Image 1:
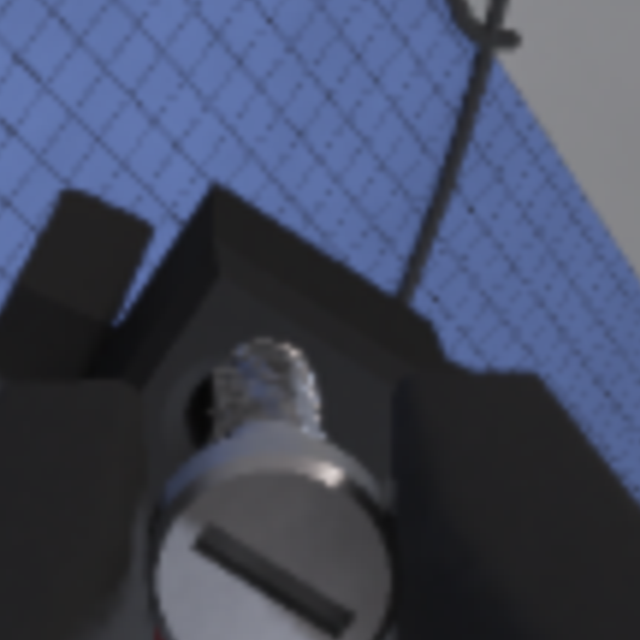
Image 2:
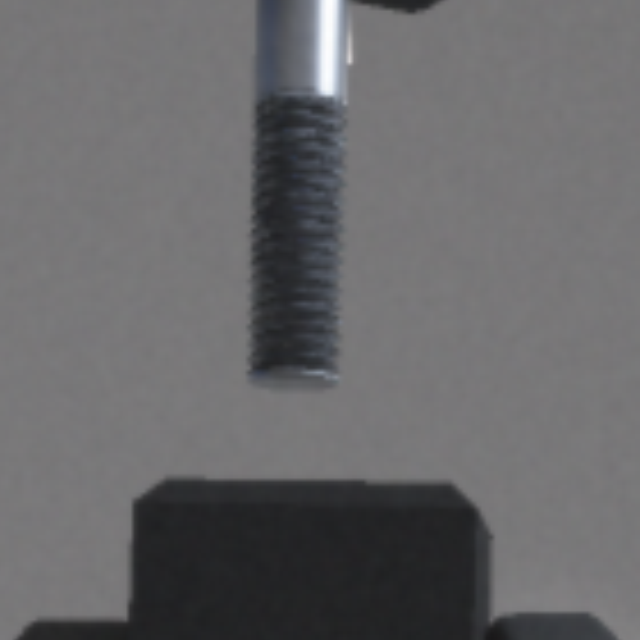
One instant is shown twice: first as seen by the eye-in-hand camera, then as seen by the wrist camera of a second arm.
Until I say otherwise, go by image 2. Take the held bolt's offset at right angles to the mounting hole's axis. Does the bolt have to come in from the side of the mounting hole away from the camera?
Yes

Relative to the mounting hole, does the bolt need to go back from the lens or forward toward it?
Forward toward the lens, 6.0 mm.

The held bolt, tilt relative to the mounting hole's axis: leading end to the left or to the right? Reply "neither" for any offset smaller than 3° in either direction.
neither

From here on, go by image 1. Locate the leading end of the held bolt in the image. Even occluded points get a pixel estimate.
(263, 388)

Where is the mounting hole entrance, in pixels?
(237, 424)

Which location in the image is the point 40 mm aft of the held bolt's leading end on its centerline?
(272, 556)

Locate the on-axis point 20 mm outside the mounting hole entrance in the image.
(239, 498)

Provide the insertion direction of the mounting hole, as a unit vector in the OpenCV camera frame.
[0.04, -0.23, 0.97]

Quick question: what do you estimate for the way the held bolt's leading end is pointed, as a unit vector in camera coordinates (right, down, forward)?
[0.05, -0.22, 0.97]

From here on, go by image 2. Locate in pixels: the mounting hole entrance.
(296, 495)

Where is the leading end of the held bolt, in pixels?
(293, 384)

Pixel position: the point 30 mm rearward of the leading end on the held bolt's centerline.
(302, 23)

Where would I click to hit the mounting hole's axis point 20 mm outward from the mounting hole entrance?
(304, 242)

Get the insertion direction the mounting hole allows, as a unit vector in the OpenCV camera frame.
[-0.03, 1.00, -0.05]

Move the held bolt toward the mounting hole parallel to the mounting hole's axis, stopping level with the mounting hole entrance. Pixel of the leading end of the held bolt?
(289, 502)

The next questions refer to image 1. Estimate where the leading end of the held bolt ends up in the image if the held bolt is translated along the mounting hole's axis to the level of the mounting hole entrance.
(261, 357)

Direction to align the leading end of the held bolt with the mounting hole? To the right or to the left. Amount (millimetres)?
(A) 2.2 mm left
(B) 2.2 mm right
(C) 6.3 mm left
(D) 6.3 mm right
A
